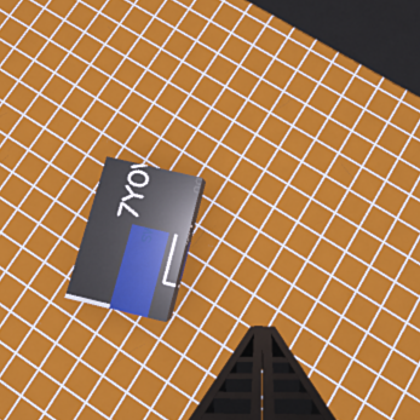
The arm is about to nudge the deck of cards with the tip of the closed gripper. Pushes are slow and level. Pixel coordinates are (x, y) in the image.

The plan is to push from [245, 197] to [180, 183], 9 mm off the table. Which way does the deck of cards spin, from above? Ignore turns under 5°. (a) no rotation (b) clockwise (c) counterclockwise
c
